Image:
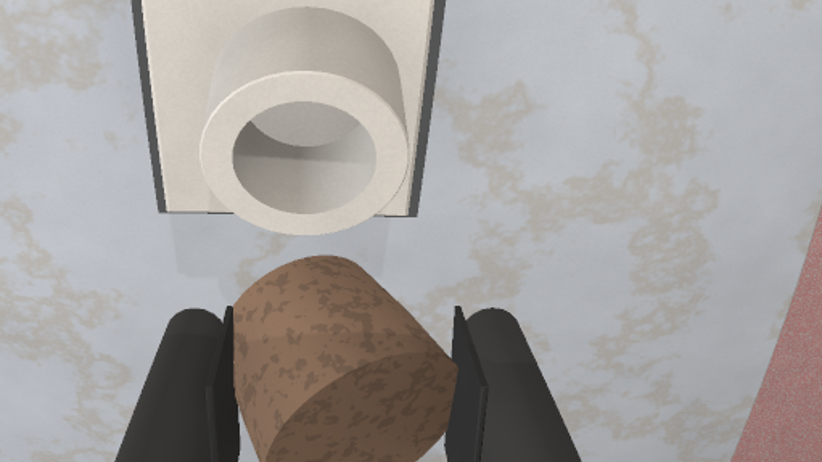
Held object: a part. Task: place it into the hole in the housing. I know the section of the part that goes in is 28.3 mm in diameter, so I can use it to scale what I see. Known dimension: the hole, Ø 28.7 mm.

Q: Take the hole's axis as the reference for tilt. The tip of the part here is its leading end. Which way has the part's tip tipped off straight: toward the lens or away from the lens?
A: Away from the lens, by 4°.
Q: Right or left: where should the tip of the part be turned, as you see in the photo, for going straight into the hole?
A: right
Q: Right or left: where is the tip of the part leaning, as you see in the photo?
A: left
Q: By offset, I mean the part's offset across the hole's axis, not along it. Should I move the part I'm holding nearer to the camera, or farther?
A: I should move it farther.
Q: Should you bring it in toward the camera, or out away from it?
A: Out away from it
